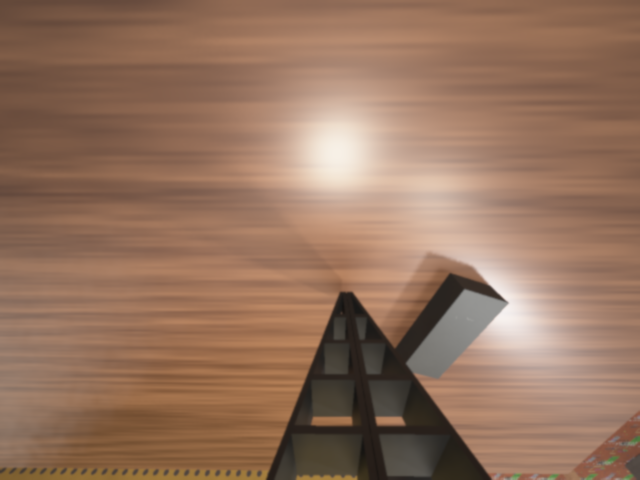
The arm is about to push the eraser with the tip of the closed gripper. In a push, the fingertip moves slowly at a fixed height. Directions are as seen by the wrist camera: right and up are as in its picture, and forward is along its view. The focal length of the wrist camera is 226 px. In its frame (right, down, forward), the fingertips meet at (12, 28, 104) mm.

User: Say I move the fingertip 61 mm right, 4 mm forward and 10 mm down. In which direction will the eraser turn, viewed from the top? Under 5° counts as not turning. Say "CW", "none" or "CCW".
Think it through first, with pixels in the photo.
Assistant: The push goes from (345, 300) to (472, 318).
In the photo, it goes mostly right.
The center of mass is at (443, 329).
The push's line passes above the center of mass.
Pushing right, above the center of mass, turns it clockwise.
Answer: CW
